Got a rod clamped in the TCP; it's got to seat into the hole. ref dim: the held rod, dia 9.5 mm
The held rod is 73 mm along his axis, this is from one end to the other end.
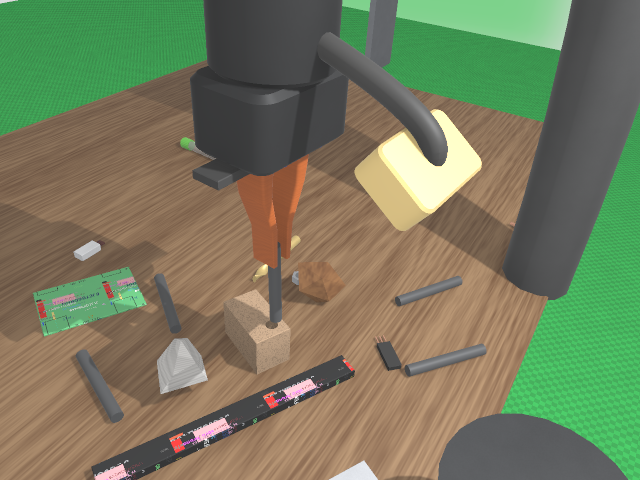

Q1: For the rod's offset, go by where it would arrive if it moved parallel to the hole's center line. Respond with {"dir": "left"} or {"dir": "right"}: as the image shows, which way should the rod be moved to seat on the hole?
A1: {"dir": "left"}
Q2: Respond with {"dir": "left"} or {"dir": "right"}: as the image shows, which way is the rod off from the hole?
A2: {"dir": "right"}
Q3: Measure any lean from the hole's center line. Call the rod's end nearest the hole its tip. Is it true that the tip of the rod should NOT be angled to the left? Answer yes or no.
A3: no
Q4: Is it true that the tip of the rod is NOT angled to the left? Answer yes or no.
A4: yes
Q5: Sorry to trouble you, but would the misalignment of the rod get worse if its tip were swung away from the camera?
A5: Yes
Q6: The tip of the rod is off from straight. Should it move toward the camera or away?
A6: toward
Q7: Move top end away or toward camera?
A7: away
